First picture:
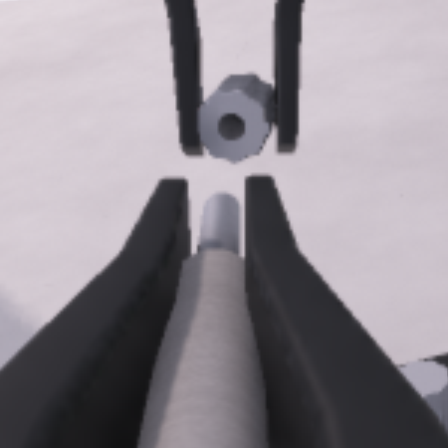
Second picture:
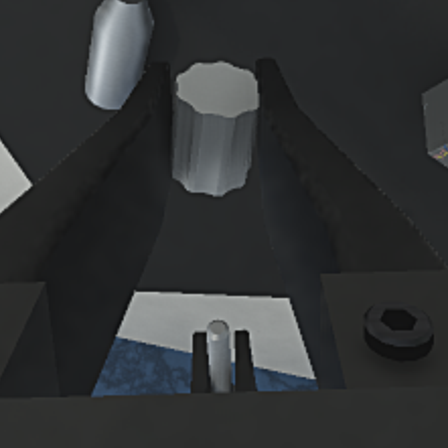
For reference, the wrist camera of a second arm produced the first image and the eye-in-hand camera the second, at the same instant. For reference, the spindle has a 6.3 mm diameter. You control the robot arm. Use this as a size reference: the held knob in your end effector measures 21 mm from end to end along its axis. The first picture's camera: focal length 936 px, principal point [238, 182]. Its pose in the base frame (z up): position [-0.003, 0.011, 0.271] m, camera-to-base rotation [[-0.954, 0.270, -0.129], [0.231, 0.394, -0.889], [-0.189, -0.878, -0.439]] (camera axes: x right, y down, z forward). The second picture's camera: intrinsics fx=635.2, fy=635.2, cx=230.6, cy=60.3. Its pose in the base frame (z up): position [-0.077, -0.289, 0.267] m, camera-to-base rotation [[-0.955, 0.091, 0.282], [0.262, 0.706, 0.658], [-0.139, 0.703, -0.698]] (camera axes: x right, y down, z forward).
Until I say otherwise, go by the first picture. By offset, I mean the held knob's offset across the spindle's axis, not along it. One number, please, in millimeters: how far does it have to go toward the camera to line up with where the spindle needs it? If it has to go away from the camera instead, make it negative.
-1.1 mm
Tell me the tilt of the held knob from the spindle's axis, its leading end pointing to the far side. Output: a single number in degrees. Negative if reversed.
2
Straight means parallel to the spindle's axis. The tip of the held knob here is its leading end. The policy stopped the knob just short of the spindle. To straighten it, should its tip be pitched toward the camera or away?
Its tip should be pitched toward the camera.
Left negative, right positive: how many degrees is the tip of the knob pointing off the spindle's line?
-9°
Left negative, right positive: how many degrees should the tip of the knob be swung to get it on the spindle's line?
9°
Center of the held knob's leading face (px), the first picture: [231, 127]
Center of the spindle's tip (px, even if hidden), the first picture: [222, 208]
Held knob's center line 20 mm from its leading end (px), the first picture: [244, 107]
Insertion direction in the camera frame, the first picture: [-0.01, 0.27, -0.96]
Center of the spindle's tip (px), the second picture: [217, 327]
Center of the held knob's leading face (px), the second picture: [208, 166]
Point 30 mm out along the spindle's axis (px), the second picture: [212, 253]
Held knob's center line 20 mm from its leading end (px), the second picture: [219, 93]
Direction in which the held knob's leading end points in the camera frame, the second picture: [-0.12, 0.81, 0.57]
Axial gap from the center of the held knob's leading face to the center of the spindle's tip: 59.7 mm
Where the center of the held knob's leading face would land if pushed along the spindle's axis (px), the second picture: [220, 331]
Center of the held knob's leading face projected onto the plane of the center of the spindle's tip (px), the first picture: [226, 202]
